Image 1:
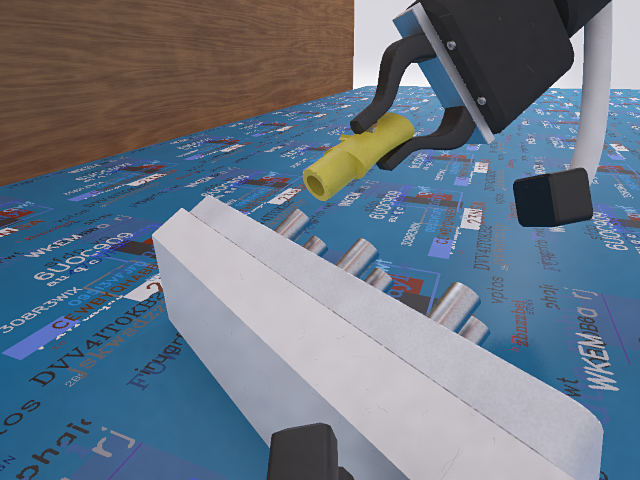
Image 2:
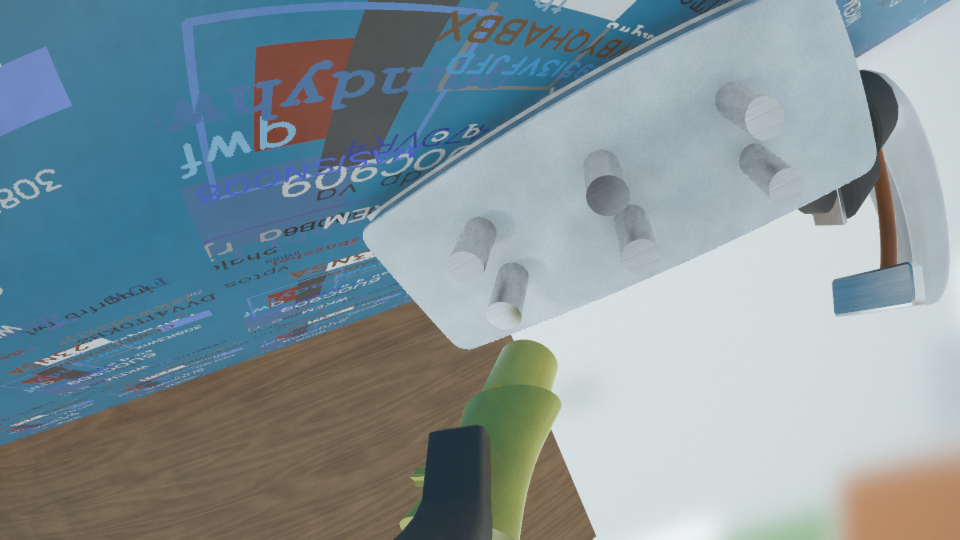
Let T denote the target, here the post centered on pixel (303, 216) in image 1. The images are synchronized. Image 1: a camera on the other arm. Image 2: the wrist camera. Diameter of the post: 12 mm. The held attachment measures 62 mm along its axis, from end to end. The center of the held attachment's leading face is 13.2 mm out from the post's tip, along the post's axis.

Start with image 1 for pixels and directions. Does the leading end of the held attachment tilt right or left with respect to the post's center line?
left
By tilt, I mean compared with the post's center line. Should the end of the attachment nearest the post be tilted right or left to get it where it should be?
right
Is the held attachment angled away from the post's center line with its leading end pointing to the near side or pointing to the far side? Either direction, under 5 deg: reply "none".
near side
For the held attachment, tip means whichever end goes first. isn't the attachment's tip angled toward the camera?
yes
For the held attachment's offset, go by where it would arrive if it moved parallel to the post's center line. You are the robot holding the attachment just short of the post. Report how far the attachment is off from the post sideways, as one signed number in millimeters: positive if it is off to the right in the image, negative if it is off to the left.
-6.7 mm
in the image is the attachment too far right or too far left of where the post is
too far left
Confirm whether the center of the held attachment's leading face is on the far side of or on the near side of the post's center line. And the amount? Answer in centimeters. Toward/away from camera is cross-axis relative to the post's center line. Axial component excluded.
near side, 1.06 cm
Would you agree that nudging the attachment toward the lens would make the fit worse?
Yes
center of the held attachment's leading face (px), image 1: [315, 185]
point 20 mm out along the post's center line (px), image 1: [328, 191]
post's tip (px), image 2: [503, 316]
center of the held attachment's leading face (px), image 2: [528, 363]
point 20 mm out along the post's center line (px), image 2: [493, 359]
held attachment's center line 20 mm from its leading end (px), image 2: [511, 407]
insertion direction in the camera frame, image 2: [0.20, -0.55, 0.81]
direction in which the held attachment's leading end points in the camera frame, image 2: [0.34, -0.44, 0.83]
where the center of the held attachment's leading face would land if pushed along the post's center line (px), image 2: [532, 335]
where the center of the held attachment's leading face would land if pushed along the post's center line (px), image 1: [297, 203]
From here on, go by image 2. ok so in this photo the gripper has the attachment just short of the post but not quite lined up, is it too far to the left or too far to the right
too far to the right
